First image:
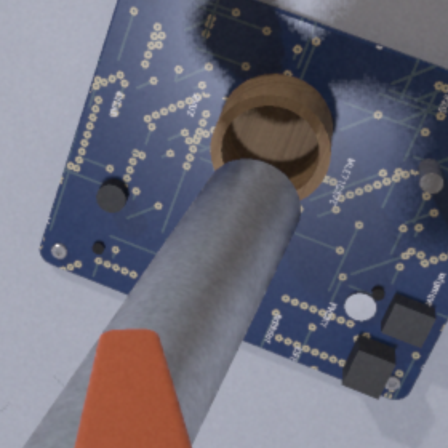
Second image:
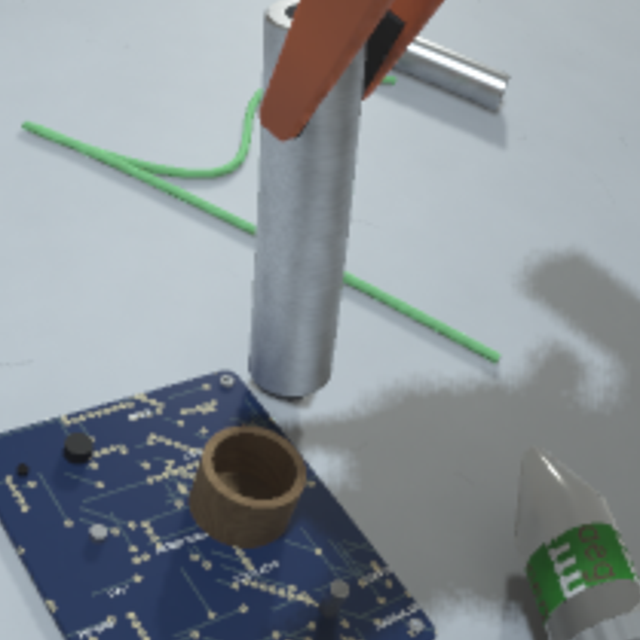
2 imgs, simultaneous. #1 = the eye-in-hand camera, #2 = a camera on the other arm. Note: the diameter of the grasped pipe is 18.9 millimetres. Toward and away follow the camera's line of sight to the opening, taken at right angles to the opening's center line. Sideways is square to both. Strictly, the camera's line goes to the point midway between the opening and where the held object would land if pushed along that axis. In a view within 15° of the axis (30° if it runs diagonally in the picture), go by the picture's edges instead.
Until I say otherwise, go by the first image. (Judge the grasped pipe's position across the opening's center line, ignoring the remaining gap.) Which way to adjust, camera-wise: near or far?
Far.
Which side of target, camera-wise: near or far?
Near.
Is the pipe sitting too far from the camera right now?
No
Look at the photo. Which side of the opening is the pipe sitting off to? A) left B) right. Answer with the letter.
A
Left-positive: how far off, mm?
1 mm
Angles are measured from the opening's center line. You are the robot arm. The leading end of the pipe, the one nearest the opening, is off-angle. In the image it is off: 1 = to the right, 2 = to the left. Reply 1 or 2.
1
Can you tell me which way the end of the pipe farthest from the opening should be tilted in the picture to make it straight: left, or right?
Right
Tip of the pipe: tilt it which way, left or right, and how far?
8° to the left
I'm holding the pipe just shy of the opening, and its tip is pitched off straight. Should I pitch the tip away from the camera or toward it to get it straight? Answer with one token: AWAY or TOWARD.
AWAY
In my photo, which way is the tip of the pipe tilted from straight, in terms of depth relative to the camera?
Toward the camera
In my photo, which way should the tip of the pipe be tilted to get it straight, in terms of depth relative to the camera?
Away from the camera
